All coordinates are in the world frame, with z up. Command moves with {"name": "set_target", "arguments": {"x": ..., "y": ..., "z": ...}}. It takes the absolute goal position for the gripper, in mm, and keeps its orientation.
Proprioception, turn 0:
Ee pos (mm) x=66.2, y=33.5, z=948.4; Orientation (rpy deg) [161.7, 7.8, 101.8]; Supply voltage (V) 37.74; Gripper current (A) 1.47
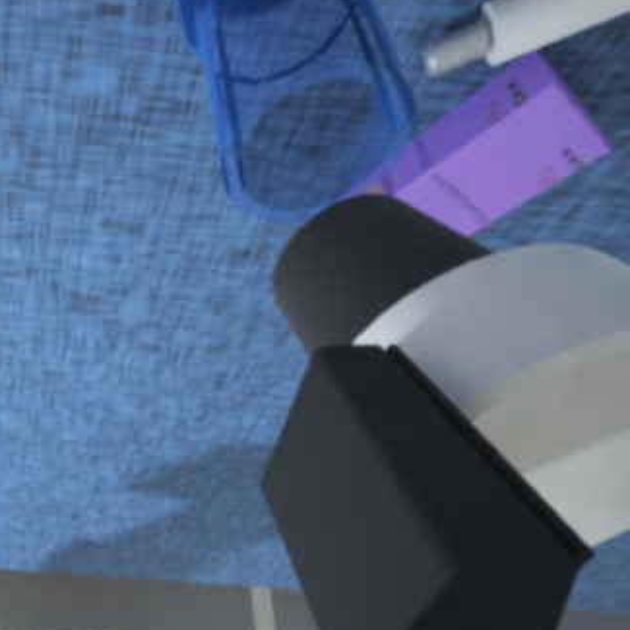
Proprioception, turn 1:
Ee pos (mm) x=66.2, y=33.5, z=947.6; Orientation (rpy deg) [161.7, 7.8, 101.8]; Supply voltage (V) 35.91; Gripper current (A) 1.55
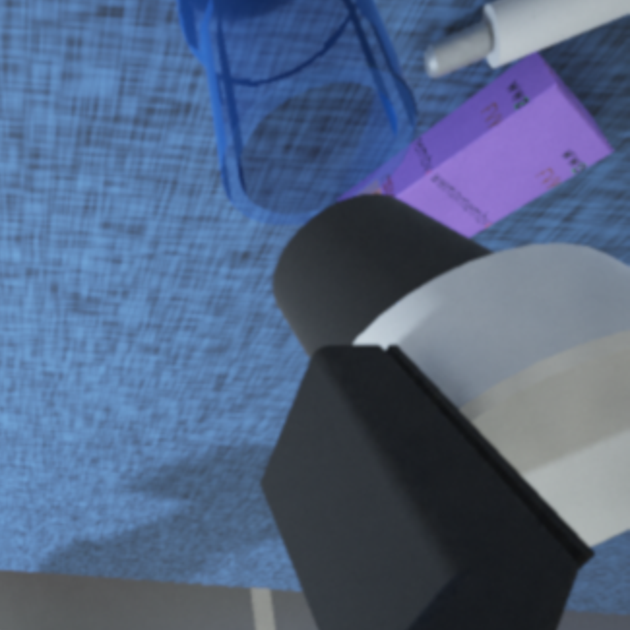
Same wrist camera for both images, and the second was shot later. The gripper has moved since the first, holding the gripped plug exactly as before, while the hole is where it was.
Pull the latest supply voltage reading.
35.91 V

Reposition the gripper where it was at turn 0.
{"name": "set_target", "arguments": {"x": 66.2, "y": 33.5, "z": 948.4}}

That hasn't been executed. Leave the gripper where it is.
{"name": "set_target", "arguments": {"x": 66.2, "y": 33.5, "z": 947.6}}
